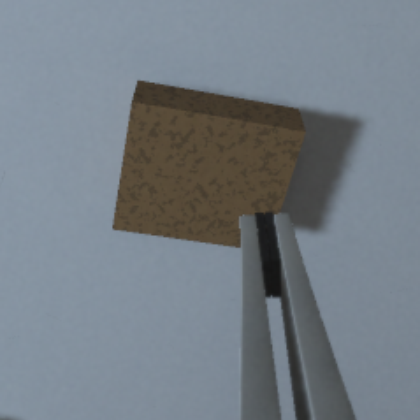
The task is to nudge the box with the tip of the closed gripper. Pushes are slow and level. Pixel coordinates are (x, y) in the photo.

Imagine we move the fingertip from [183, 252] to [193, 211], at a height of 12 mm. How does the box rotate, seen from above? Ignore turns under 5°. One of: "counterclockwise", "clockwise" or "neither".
neither
